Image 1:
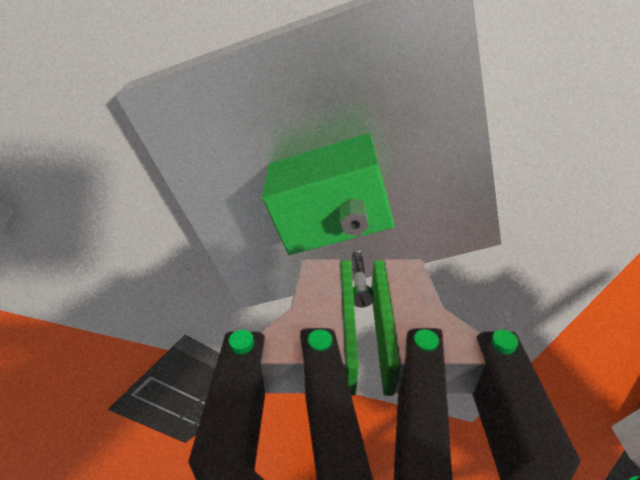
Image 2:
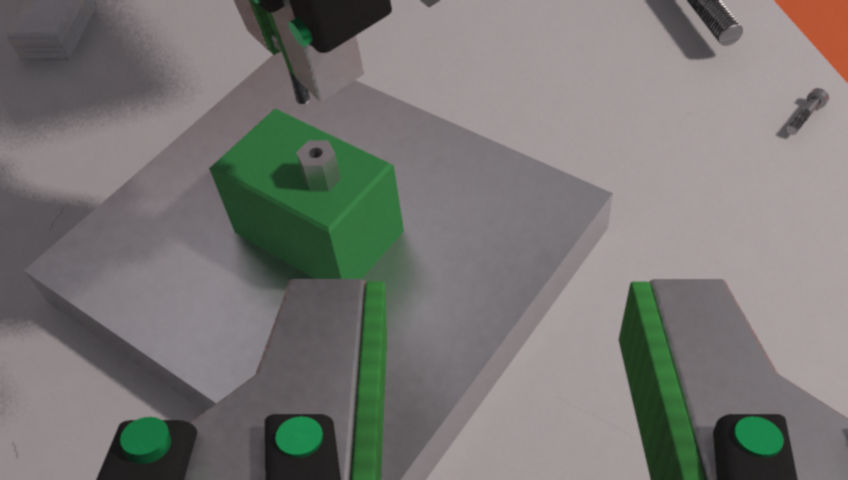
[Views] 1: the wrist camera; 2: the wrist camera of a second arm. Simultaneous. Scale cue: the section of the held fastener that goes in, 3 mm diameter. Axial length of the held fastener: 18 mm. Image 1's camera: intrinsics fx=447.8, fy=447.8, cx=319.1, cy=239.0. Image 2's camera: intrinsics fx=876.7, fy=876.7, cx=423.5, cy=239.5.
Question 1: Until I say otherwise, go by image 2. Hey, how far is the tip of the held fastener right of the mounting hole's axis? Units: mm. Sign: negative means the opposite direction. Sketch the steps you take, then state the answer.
Leading end at [303, 100], mounting hole at [315, 152]
Gap along the axis ≈ 15.4 mm
Pushed straight in, it lands at [316, 151]
Its miss has a component of 1.0 px right
Scale that way ≈ 4.51 px/mm
Offset = 1.0 / 4.51 = 0.2 mm
=> +0.2
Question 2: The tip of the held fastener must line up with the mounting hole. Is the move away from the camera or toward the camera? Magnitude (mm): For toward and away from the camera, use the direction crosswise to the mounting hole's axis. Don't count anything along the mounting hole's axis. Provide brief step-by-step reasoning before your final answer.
Image 2: leading end at [303, 100], mounting hole at [315, 152]
Image 1: leading end at [357, 254], mounting hole at [354, 224]
Let g be the gap along the axis, d the offset away from image 2's camera, and s the offset to the right in image 2
s ≈ 0.2 mm
In image 2 it looks 11.3 mm out along the axis: 0.71 g + 0.71 d = 11.3
In image 1 it looks 8.1 mm out along the axis: 0.55 g - 0.42 d - 0.72 s = 8.1
Solving: g = 15.4 mm, d = 0.5 mm
=> toward, 0.5 mm
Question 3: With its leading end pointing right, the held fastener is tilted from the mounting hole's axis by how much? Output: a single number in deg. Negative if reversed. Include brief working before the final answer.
Leading end at [303, 100]
10 mm back along its center line: [293, 63]
If it were straight, that would be at [293, 63]
The difference has a component of 0.0 px right
At about 5.02 px/mm, that's 0.0 / 5.02 = 0.0 mm
Its back end leans asin(0.0 / 10) = 0° that way
=> 0
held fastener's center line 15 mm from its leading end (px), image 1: [361, 291]
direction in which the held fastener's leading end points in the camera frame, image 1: [0.00, -0.58, 0.82]
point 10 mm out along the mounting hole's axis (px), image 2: [307, 120]
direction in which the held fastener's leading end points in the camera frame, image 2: [0.08, 0.61, 0.78]
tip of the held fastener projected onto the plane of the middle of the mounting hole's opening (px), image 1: [353, 223]
